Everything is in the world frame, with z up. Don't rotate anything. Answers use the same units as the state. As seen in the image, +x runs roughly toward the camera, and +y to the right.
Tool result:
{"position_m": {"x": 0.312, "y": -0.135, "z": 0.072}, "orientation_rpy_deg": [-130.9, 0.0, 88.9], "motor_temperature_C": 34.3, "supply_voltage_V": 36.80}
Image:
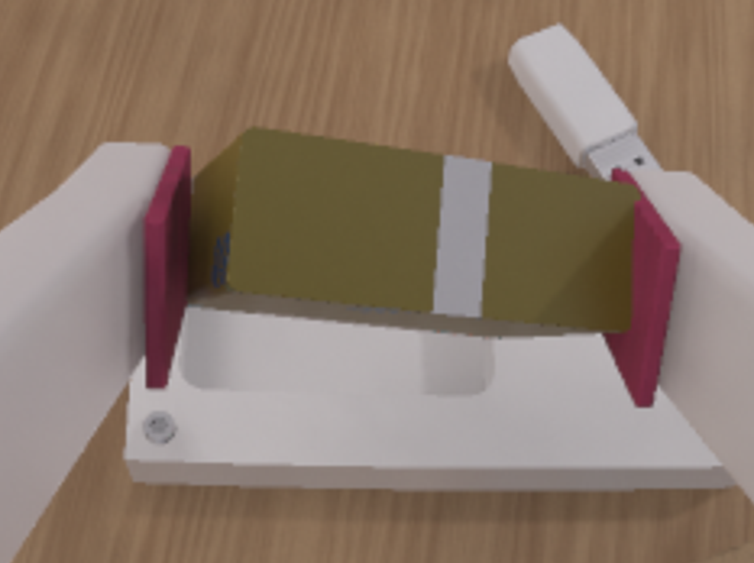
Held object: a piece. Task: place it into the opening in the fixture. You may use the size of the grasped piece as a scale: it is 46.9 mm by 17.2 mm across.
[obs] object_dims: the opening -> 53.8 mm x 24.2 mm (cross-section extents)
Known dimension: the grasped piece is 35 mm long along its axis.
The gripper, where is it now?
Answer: {"x": 0.312, "y": -0.135, "z": 0.072}

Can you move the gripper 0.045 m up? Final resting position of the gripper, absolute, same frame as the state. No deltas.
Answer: {"x": 0.312, "y": -0.135, "z": 0.117}

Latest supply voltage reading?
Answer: 36.80 V
